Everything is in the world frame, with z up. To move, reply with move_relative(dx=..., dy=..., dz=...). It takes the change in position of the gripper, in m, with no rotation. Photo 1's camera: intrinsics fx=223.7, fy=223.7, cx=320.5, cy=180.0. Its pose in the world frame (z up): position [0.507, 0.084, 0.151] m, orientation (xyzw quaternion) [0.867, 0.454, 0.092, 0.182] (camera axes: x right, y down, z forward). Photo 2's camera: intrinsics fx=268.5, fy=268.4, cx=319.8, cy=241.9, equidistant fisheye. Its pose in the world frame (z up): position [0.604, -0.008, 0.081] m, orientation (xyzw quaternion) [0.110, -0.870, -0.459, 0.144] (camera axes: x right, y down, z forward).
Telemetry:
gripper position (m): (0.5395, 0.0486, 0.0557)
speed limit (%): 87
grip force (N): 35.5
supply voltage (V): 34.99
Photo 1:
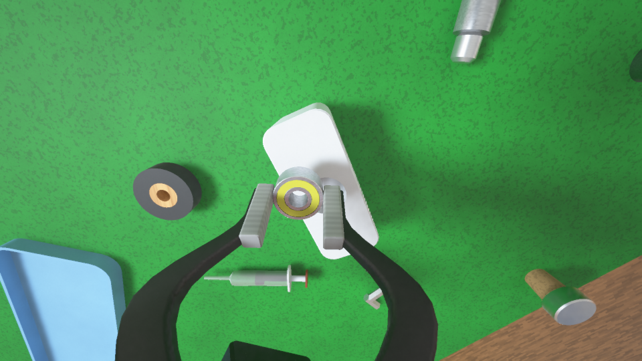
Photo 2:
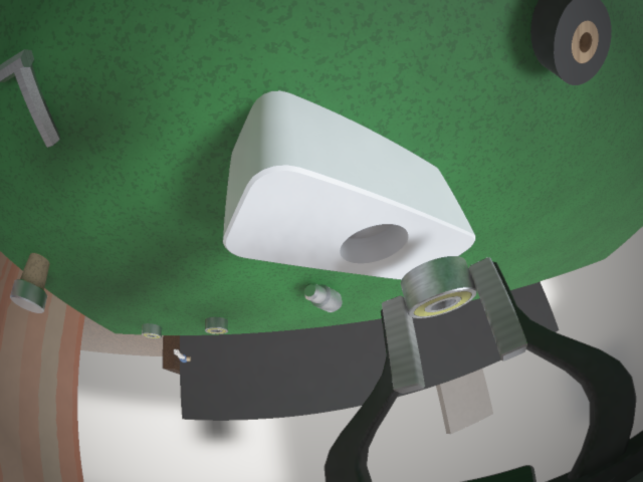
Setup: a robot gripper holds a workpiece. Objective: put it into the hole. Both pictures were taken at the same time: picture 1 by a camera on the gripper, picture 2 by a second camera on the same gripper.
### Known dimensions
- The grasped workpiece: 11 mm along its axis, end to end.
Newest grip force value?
35.5 N
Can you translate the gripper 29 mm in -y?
move_relative(dx=0.0000, dy=-0.0290, dz=0.0000)
